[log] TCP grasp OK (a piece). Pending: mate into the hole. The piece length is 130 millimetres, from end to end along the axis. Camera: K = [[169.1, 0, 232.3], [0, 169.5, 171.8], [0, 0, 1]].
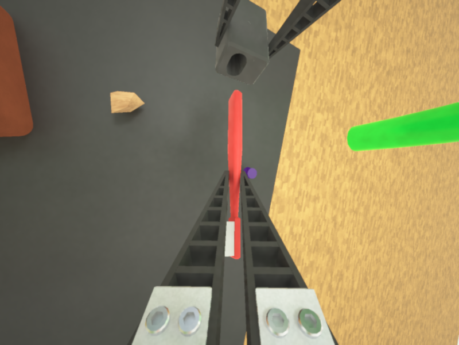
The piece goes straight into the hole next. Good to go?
Yes. It's lined up and straight, so guide it straight in.

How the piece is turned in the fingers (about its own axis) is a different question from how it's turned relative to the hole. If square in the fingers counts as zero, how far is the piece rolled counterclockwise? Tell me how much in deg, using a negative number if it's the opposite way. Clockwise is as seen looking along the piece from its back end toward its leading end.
-25

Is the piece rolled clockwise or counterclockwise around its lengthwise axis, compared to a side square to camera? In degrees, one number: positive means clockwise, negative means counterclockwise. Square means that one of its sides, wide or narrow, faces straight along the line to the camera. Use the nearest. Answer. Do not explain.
25

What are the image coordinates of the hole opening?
(236, 65)

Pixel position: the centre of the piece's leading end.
(235, 93)

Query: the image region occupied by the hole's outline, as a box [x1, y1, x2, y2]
[225, 53, 246, 75]

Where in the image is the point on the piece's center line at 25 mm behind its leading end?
(235, 119)

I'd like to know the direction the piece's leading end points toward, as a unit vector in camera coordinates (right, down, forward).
[0.01, -0.96, 0.27]

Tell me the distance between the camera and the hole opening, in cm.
18.1 cm

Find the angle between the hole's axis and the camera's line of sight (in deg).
42

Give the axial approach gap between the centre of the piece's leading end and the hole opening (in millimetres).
29

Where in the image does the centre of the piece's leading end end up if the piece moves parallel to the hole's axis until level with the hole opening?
(235, 67)

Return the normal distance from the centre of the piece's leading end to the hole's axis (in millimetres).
2
